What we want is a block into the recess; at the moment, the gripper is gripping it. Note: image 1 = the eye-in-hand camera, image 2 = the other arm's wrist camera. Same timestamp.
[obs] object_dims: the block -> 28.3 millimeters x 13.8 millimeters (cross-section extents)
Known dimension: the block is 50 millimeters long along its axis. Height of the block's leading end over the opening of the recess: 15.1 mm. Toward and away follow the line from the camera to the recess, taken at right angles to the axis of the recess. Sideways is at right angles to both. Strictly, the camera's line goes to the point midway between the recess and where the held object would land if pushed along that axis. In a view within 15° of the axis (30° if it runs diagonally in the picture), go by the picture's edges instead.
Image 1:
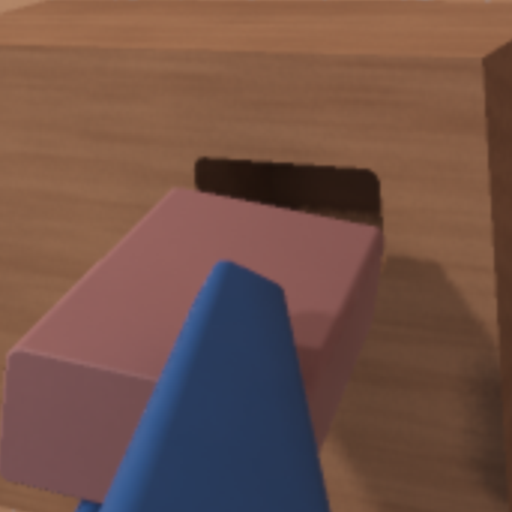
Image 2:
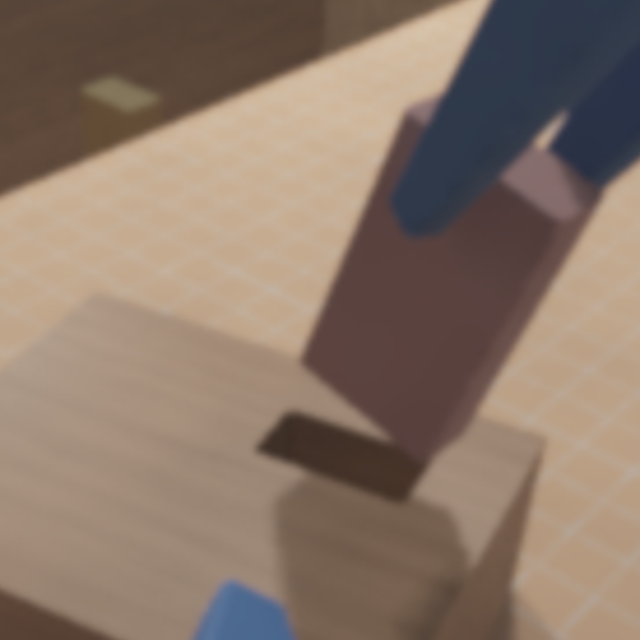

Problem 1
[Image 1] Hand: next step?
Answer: Swing the block's back end 8° up in the image and 14° away from the camera, pivoting on its tip. Twist it 12° counterclockwise, as seen from its back end. Move the block 3.4 mm up in the image and 4.7 mm away from the camera. Then guide it straight in.
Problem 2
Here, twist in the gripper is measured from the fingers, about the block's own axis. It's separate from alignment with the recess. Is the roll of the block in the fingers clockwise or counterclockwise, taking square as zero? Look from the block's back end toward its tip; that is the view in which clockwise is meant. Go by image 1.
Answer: Counterclockwise
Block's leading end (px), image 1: (269, 257)
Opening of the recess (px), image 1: (286, 214)
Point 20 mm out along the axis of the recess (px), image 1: (210, 265)
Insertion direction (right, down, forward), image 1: [0.46, -0.21, 0.86]
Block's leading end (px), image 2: (381, 396)
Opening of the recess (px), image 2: (343, 454)
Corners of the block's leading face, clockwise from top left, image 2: (294, 361), (343, 331), (467, 432), (422, 467)
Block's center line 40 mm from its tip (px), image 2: (477, 205)
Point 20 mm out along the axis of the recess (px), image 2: (352, 362)
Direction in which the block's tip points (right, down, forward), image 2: [-0.28, 0.65, 0.71]
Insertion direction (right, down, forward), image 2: [-0.03, 0.76, 0.65]
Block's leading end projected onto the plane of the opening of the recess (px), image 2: (373, 465)
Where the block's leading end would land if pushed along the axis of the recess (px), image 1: (324, 219)
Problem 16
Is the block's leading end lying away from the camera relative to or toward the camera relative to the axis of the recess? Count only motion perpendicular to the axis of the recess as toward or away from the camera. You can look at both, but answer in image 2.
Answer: Toward
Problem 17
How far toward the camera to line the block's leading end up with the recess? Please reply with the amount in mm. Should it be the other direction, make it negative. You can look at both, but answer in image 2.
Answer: -2.3
